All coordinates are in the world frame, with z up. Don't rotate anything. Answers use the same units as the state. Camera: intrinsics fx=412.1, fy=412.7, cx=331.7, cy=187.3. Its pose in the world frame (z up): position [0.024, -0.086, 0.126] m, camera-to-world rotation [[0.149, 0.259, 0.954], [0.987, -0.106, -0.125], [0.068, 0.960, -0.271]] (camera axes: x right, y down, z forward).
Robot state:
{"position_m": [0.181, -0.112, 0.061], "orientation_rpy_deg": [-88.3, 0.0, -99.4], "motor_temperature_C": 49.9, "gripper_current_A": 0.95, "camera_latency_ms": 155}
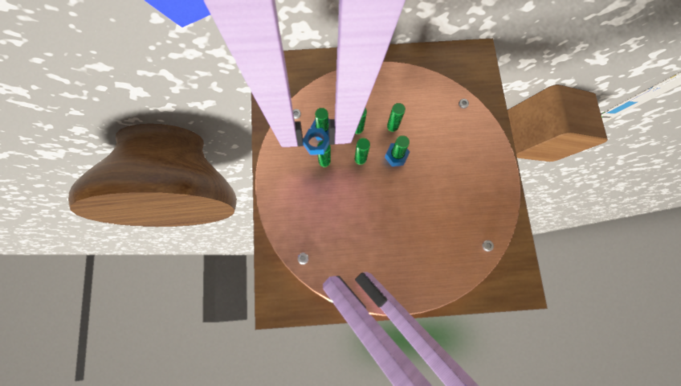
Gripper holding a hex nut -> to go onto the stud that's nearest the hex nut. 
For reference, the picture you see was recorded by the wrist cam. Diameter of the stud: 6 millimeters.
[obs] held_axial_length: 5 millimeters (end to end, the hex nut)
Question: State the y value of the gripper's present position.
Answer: -0.112 m
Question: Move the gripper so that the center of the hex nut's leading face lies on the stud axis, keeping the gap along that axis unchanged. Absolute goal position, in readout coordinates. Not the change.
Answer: [0.181, -0.109, 0.061]
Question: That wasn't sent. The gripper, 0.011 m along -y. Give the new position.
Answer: [0.181, -0.123, 0.061]
